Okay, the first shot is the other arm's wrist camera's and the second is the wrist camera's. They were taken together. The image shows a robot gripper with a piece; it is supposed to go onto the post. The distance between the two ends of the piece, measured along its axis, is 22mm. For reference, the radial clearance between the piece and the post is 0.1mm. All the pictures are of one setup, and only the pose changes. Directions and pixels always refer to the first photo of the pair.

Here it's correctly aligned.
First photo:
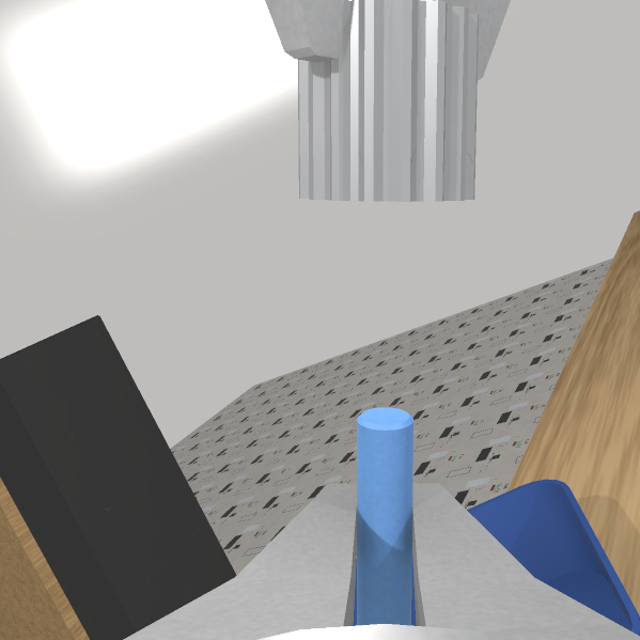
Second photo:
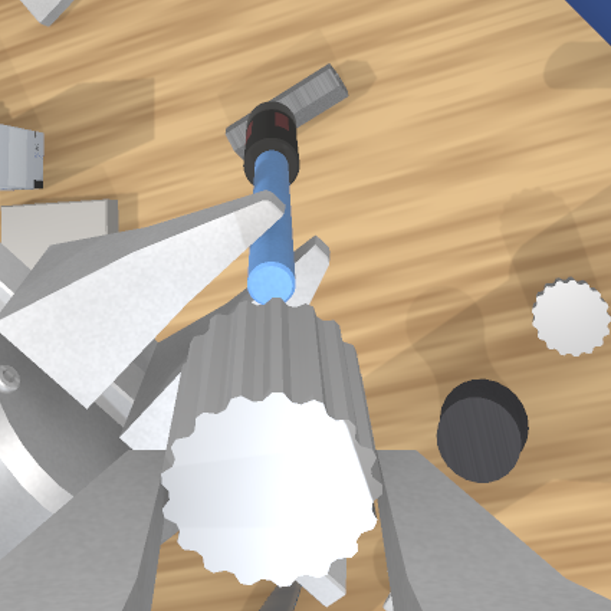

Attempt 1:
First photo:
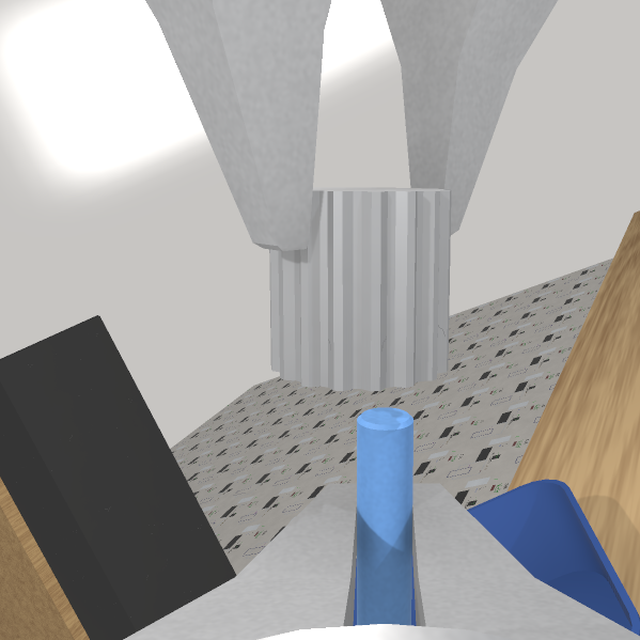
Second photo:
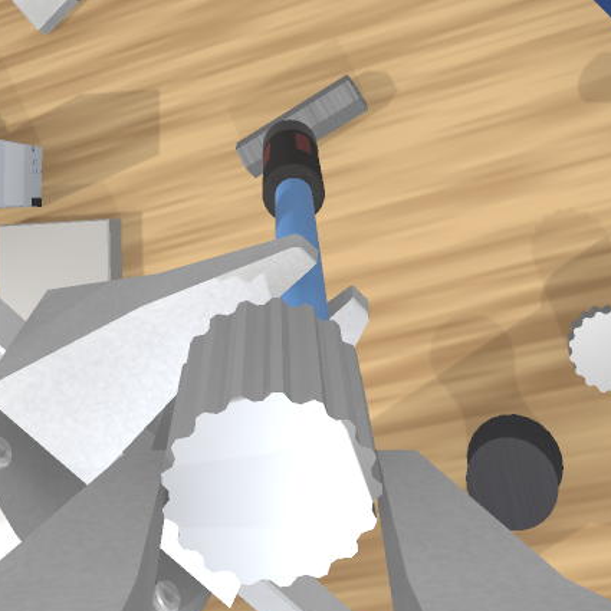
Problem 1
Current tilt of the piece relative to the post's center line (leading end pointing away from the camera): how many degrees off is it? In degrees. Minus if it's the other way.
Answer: 0
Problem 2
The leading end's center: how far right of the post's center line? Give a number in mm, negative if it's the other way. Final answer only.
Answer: -3.3

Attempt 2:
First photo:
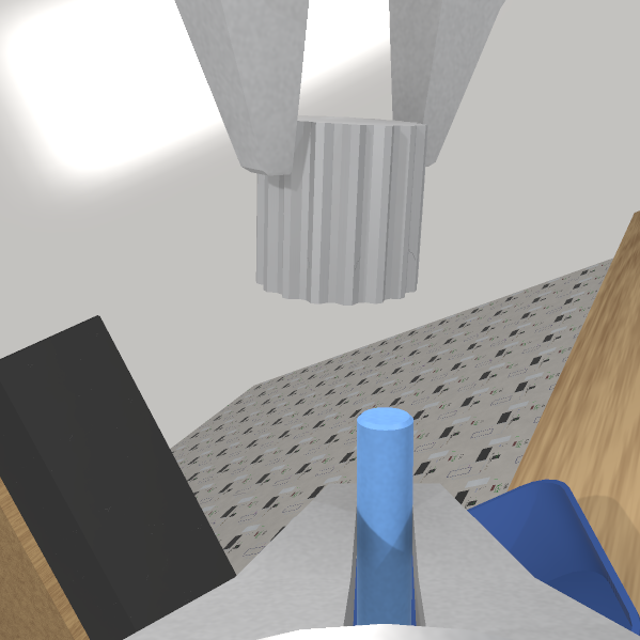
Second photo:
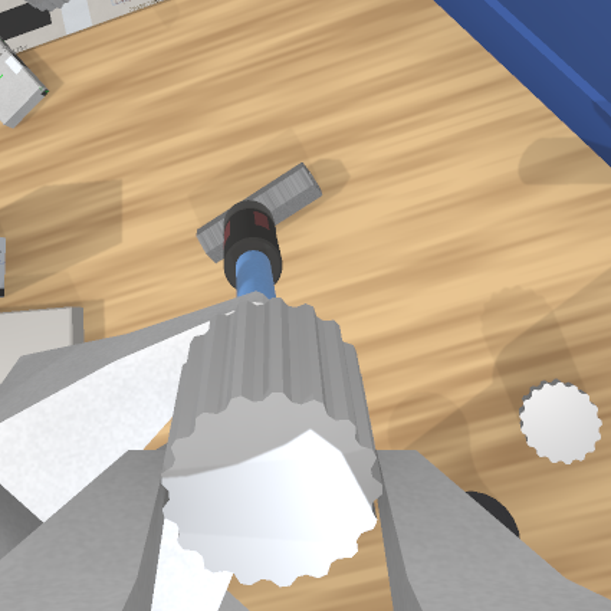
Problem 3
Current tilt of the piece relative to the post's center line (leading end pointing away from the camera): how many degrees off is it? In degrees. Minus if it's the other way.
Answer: +7
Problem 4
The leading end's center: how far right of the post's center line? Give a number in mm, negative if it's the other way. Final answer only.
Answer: -6.5

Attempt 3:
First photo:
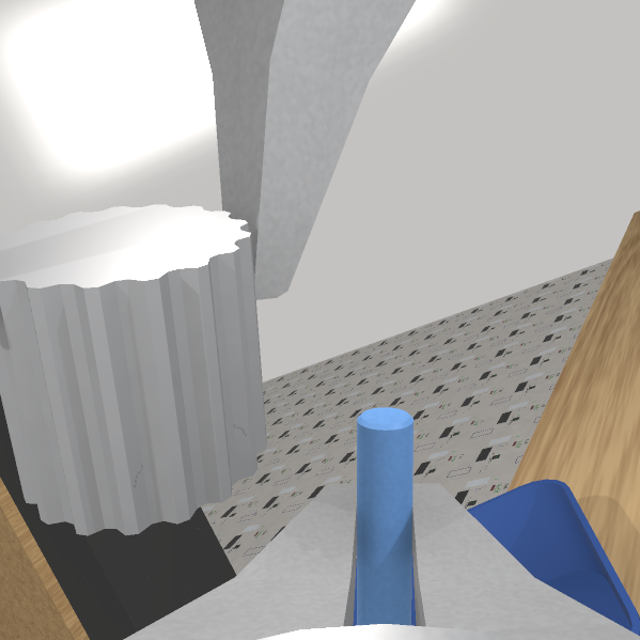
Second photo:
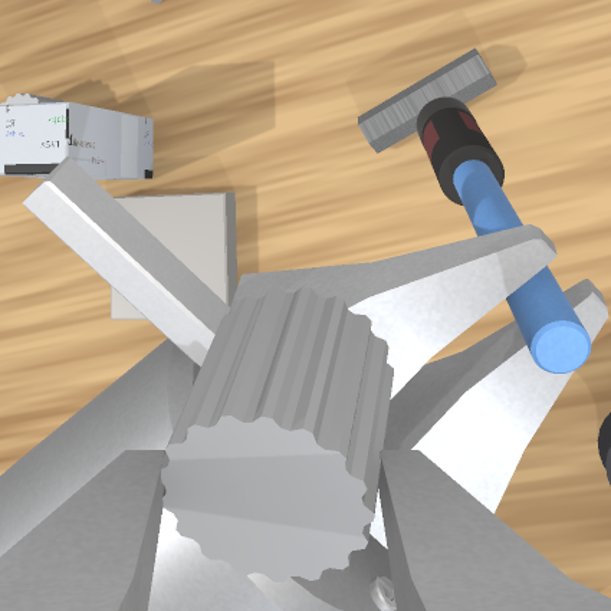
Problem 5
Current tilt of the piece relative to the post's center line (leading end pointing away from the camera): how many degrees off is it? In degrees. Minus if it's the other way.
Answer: +13
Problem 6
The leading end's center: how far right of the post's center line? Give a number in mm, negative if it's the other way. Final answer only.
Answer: -26.1
